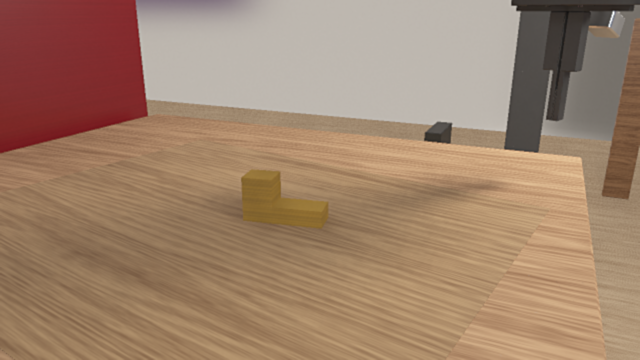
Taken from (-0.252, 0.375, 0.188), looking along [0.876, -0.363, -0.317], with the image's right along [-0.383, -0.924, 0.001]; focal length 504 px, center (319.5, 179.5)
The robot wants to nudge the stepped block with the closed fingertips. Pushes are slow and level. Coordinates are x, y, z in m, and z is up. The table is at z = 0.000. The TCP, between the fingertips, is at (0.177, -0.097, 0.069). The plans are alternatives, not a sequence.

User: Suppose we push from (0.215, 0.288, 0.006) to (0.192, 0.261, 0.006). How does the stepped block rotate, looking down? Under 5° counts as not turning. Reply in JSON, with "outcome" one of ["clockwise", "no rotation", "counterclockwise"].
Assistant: {"outcome": "no rotation"}

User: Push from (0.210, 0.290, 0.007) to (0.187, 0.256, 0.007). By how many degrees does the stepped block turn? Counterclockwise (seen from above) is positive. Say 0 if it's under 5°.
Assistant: 0

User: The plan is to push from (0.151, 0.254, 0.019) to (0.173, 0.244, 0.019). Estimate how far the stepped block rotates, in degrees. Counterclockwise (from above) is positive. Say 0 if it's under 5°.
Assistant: -15

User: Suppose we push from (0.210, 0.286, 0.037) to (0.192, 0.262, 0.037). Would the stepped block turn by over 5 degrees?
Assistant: No.

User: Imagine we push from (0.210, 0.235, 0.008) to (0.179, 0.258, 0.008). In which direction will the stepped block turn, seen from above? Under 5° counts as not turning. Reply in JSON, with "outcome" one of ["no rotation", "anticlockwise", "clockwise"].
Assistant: {"outcome": "anticlockwise"}

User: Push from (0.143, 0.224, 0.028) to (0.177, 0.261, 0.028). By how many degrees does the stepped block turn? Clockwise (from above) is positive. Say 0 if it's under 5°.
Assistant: 33

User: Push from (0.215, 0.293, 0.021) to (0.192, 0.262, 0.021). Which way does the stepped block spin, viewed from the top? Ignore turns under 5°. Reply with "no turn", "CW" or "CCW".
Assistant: no turn
